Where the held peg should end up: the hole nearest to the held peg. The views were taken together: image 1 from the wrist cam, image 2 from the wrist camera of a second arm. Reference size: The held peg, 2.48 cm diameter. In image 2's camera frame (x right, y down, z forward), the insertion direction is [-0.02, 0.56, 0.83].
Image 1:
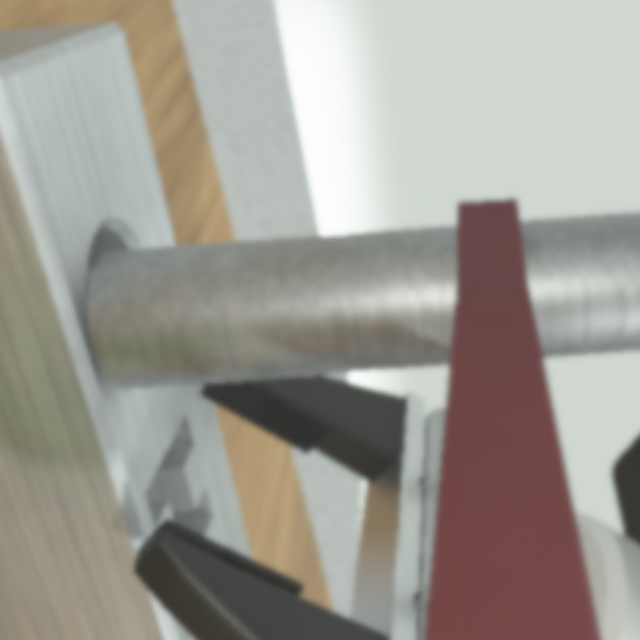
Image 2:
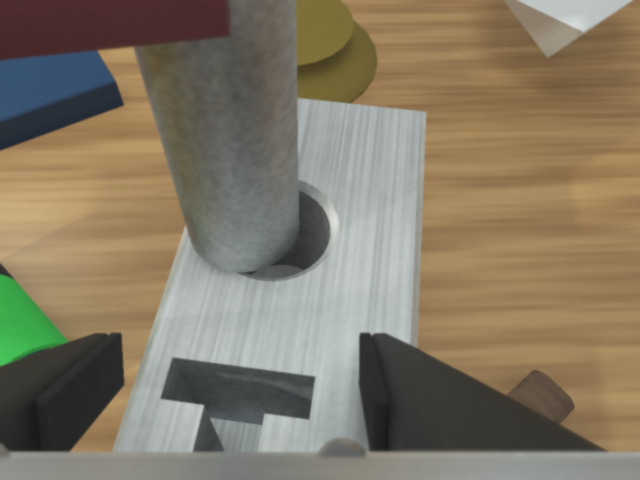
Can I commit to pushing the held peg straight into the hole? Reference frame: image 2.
Not yet. Shift the held peg 6.7 mm right. Then guide it straight in.
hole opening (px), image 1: (123, 297)
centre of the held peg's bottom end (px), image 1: (120, 320)
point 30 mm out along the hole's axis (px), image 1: (285, 284)
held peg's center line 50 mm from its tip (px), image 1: (399, 299)
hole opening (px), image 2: (274, 225)
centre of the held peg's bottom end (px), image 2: (244, 225)
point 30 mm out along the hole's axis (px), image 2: (267, 130)
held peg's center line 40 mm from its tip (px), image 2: (223, 86)
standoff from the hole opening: 1.1 mm
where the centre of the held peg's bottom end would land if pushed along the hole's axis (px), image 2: (244, 228)
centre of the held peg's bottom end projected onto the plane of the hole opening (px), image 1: (113, 320)

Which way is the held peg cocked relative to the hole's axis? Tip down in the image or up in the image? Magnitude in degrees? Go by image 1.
0°
